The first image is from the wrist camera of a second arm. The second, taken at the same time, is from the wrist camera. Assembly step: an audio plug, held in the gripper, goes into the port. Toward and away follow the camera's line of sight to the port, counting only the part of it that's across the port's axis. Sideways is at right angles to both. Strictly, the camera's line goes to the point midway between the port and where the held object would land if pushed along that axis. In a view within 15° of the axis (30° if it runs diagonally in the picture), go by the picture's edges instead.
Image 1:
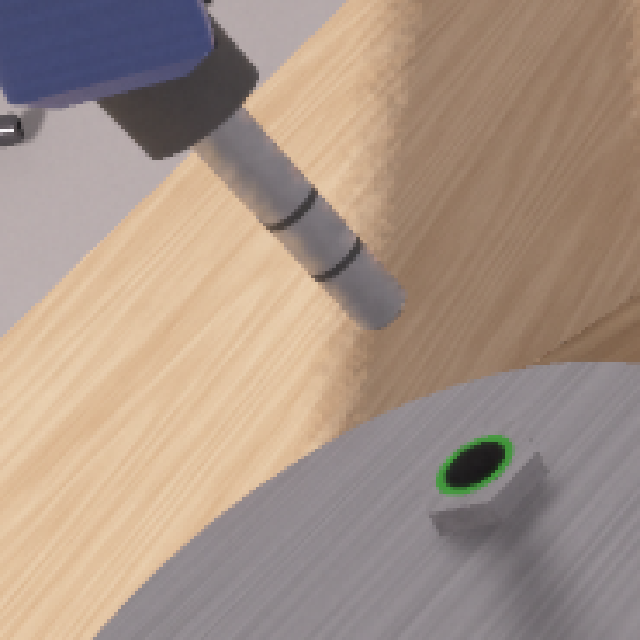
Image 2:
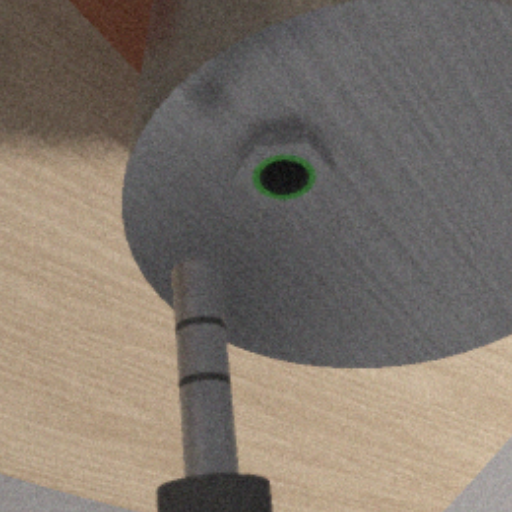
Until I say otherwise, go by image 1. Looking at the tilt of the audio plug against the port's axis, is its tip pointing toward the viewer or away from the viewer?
away
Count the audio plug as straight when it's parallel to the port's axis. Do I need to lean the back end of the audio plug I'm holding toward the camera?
No.
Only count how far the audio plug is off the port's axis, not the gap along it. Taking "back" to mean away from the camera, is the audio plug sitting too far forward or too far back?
too far back
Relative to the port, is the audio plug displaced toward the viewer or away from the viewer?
Away from the viewer
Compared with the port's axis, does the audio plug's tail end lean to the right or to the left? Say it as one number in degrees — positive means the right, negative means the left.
-11
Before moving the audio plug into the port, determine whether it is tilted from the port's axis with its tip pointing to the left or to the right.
right
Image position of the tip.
(387, 314)
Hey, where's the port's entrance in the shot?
(474, 464)
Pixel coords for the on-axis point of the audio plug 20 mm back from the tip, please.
(270, 185)
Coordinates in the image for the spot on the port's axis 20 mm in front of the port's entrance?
(389, 315)
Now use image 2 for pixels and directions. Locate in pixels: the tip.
(195, 265)
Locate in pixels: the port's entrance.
(284, 177)
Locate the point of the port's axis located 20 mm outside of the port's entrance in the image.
(288, 289)
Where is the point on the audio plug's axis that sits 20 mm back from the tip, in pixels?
(206, 408)
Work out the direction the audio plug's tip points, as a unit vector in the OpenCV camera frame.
[-0.08, -0.78, 0.63]
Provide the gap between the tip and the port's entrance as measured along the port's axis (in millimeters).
14.8
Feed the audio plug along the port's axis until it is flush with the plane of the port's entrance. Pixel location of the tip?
(200, 185)
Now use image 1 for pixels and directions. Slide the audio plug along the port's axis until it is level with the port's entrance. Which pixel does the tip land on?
(445, 416)
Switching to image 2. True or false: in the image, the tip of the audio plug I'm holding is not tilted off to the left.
False
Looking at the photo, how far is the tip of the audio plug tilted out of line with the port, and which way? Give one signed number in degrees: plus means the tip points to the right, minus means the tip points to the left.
-6°
